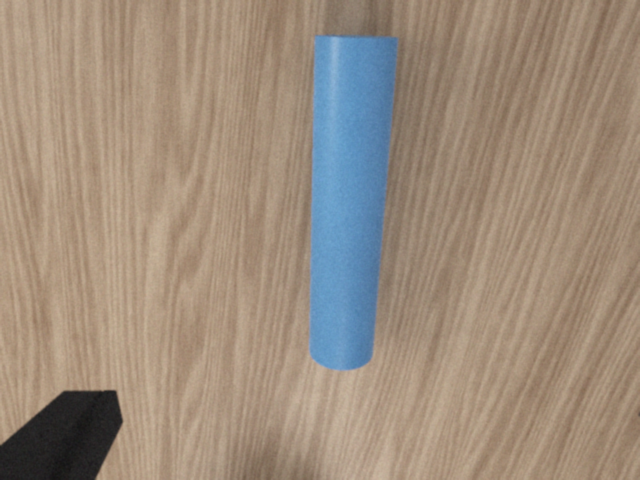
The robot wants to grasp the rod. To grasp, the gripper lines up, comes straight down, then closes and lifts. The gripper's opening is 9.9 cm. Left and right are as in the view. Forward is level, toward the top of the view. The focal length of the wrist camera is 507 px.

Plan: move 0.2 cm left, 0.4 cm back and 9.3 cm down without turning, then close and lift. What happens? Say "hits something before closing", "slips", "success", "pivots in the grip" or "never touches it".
slips
